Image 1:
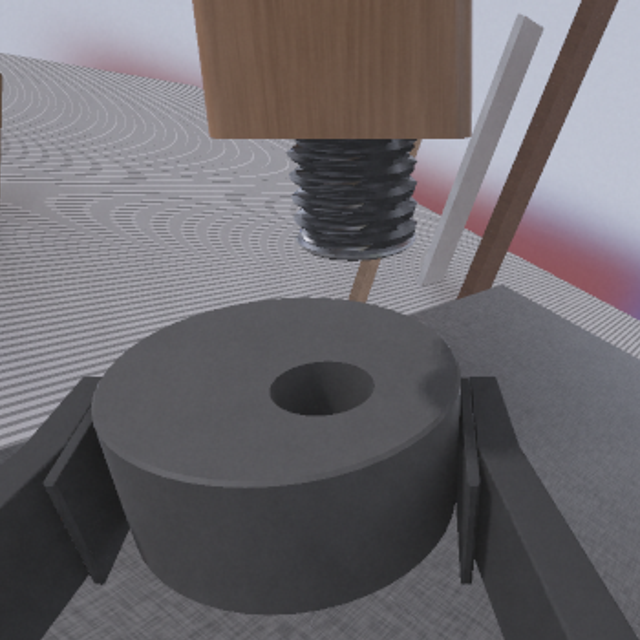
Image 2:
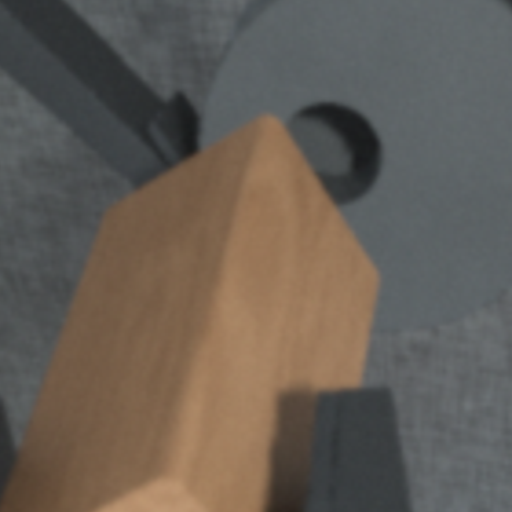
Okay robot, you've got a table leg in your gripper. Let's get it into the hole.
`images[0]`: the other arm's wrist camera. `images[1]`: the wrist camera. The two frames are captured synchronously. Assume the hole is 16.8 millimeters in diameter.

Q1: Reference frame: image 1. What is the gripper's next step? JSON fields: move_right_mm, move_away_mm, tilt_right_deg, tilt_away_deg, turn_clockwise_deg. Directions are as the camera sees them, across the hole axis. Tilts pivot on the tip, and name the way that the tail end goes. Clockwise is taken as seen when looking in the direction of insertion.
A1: {"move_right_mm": -6.6, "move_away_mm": 6.5, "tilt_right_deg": 0, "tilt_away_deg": 0, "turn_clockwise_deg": 0}
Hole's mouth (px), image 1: (322, 387)
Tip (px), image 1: (357, 240)
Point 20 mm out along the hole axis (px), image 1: (310, 267)
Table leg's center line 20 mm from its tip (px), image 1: (347, 66)
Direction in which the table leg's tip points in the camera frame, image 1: [0.00, 0.81, 0.59]
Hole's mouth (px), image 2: (329, 155)
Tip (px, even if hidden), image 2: (254, 208)
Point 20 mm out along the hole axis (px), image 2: (322, 200)
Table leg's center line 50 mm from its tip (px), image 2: (210, 373)
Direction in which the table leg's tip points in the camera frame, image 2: [-0.02, -0.55, 0.83]
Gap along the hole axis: 26 mm
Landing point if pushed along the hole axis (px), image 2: (270, 149)
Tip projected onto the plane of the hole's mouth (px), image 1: (366, 405)
